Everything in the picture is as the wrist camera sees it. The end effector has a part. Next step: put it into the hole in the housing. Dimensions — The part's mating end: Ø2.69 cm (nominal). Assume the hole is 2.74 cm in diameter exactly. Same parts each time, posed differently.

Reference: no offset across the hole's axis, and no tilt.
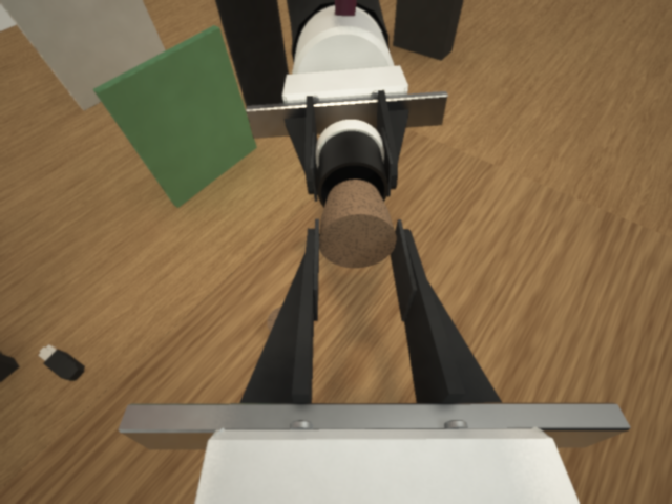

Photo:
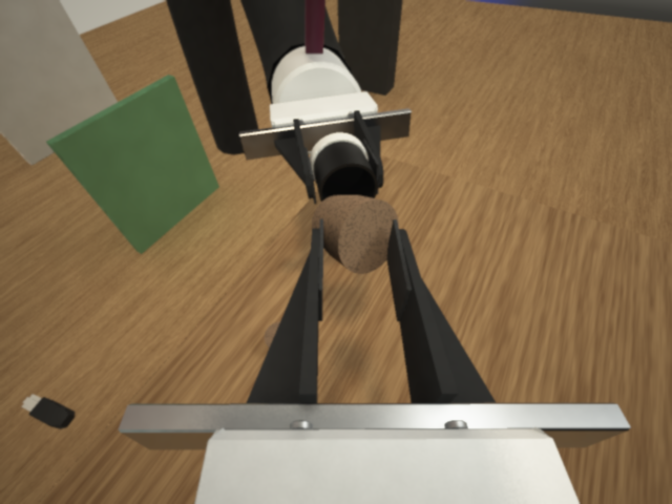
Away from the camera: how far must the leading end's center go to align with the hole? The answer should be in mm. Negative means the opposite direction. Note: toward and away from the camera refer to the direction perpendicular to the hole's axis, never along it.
7.8
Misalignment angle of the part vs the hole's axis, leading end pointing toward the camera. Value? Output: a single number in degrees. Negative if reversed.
-10
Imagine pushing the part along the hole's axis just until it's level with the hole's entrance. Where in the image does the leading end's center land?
(324, 185)
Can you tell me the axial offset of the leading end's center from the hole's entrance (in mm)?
29.8 mm

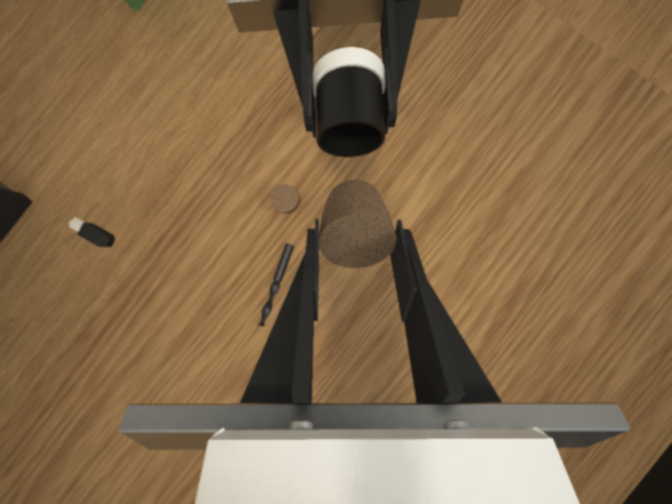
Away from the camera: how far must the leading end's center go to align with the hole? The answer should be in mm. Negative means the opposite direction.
2.6
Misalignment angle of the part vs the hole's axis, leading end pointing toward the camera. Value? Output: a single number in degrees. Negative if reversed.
-31
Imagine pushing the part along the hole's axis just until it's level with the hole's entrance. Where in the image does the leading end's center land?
(351, 137)
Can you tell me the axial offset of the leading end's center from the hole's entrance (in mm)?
29.4 mm
